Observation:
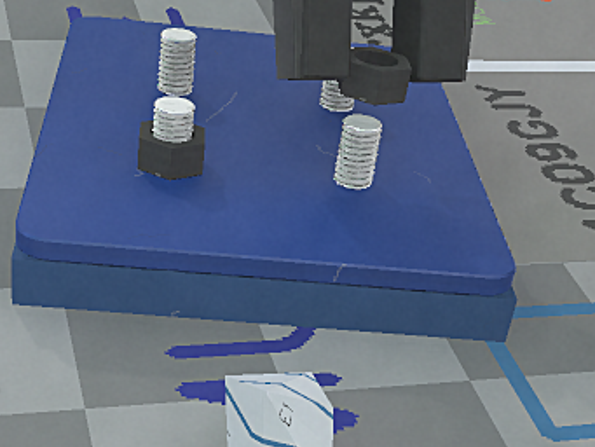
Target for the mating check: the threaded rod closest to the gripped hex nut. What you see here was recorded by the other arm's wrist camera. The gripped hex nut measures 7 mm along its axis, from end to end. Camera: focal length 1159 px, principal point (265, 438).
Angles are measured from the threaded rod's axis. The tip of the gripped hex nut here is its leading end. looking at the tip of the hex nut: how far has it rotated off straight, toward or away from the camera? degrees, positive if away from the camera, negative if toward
-2°
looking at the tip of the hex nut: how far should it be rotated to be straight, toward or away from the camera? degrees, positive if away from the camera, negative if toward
+2°
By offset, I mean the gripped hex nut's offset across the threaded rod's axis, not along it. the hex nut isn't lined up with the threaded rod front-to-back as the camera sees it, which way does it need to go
forward, toward the camera
